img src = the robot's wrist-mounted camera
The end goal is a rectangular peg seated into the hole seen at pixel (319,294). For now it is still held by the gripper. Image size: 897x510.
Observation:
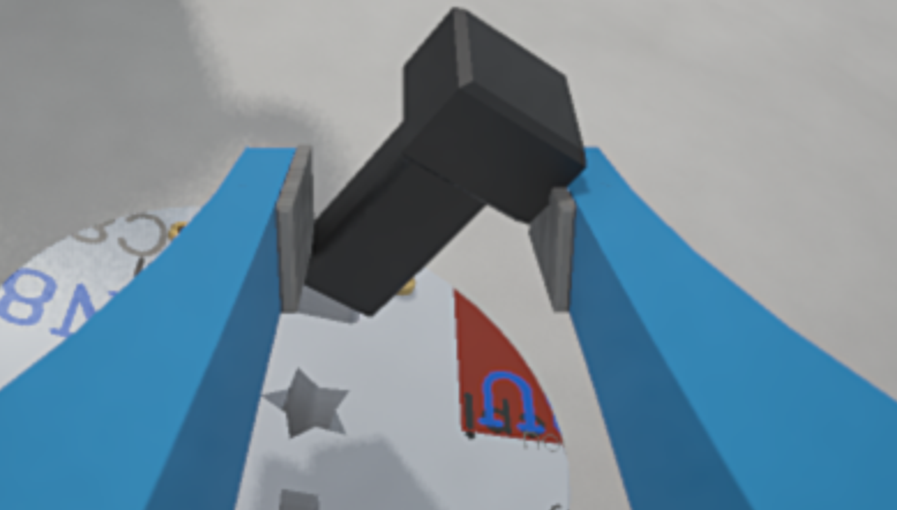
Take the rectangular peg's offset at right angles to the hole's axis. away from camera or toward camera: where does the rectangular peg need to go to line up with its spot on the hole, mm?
away from camera, 13.8 mm

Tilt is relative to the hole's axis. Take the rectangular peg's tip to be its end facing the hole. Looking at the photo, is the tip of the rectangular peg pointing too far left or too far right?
It's pointing too far left.
